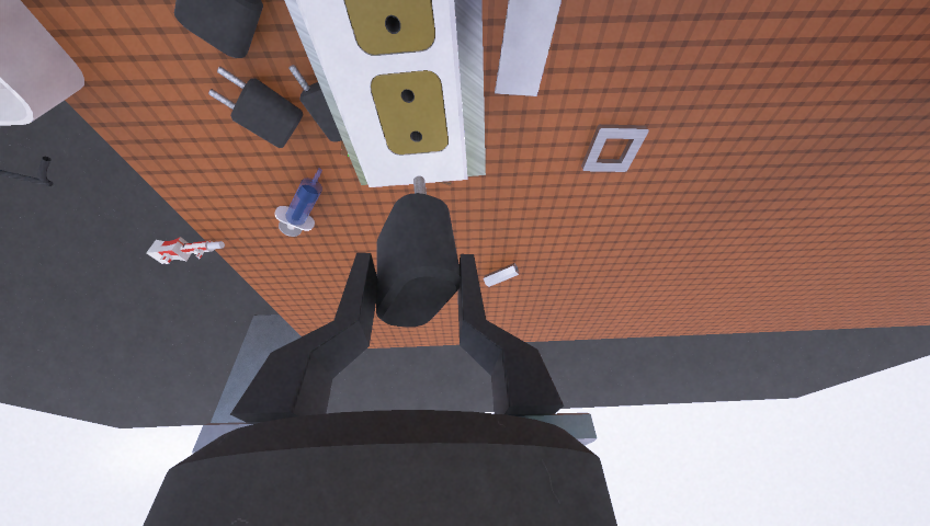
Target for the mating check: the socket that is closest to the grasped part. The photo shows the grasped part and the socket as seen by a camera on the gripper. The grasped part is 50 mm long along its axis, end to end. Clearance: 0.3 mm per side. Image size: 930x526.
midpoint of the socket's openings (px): (412, 117)
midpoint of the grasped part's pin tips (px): (409, 197)
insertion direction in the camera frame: [-0.04, -0.80, 0.60]
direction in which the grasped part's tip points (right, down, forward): [-0.16, -0.79, 0.60]
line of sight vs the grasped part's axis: 41 degrees
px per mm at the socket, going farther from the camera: 2.1
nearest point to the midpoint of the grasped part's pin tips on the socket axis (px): (405, 175)
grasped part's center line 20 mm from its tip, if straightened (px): (406, 234)
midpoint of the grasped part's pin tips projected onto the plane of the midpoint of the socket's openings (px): (415, 139)
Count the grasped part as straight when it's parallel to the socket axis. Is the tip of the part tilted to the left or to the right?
The tip is tilted to the left.
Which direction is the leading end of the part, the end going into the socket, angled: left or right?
left
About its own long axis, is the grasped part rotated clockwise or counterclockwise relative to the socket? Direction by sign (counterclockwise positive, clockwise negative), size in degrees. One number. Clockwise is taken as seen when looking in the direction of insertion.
-34
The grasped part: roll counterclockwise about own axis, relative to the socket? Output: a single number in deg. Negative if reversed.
-34
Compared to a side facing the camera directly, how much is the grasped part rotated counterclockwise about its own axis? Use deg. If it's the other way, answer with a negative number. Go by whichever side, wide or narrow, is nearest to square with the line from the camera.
-25
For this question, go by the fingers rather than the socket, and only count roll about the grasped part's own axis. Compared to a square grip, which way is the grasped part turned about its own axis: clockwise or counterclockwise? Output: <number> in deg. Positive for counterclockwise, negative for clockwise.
-26
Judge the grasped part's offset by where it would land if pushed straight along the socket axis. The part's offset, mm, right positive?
2 mm
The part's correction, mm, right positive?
-2 mm
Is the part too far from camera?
Yes
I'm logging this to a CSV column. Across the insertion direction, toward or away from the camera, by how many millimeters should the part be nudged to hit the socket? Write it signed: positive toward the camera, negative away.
11
